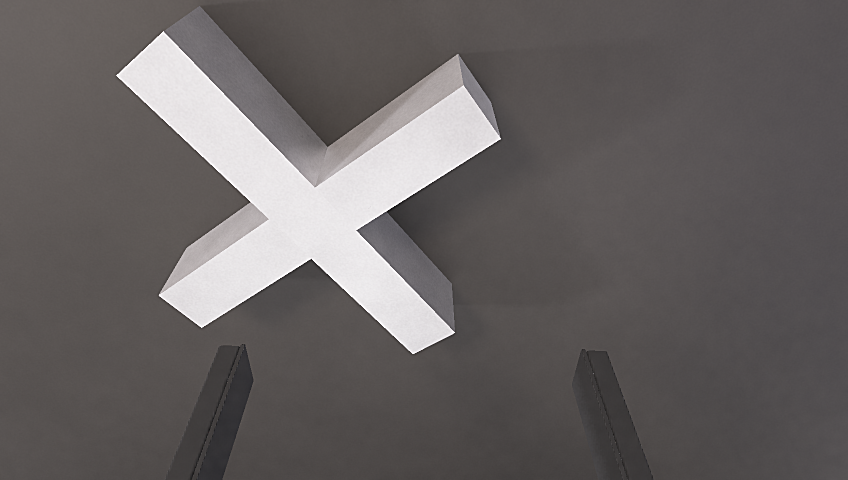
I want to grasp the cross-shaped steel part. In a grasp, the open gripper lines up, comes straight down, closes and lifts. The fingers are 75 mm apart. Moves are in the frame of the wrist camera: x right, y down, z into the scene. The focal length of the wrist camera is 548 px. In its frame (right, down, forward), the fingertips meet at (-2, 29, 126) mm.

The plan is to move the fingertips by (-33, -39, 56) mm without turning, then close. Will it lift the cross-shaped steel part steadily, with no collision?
Yes.

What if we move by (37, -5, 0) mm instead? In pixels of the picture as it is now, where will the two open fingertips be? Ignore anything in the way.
(410, 339) and (735, 344)

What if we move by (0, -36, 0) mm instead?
(249, 203) and (576, 209)

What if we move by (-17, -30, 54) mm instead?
(250, 235) and (479, 239)

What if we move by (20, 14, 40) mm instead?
(358, 379) and (605, 382)
